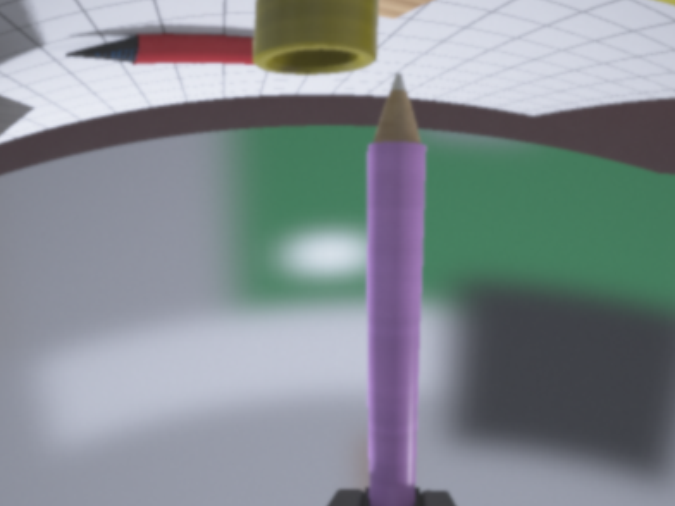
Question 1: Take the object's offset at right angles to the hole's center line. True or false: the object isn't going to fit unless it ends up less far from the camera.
True
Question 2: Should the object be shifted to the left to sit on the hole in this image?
Yes
